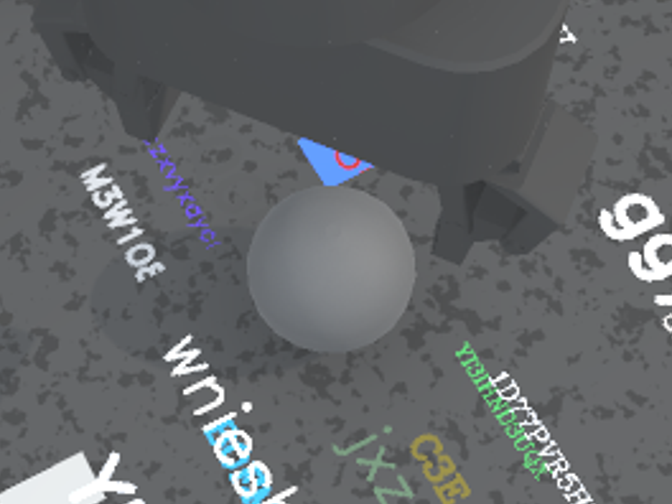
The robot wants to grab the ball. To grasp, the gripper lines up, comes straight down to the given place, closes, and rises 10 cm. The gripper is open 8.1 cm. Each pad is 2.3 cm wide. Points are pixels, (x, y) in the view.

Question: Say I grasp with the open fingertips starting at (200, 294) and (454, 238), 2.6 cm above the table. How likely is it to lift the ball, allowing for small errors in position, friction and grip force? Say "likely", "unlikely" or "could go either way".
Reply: likely
